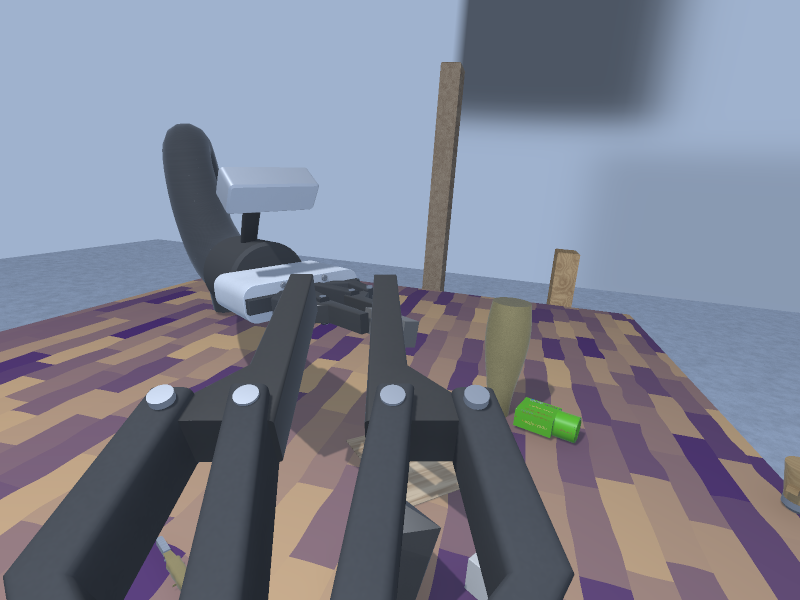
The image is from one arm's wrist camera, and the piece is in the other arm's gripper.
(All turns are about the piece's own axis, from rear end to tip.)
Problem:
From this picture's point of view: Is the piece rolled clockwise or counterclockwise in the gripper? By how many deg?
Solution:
clockwise, 14°
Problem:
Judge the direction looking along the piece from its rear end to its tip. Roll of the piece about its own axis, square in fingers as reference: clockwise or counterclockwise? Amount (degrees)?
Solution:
counterclockwise, 14°
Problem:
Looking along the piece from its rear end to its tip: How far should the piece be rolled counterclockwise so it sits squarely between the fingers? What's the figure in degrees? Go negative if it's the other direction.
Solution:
-14
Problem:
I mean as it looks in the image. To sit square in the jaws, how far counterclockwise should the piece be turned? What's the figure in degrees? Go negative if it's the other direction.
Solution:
14
